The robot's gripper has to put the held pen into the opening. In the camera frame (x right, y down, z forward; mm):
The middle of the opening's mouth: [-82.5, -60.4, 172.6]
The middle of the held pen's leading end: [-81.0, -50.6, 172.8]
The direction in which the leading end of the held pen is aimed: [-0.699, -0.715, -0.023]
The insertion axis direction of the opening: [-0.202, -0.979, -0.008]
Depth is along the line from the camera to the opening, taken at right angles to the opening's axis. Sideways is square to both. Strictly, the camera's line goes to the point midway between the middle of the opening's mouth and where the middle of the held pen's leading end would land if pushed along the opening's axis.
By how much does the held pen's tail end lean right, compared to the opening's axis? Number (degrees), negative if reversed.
30
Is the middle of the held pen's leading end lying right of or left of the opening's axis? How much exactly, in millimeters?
Left, 1 mm
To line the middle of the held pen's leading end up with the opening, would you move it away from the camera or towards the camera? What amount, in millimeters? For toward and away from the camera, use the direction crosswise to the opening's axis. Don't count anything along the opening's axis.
0 mm
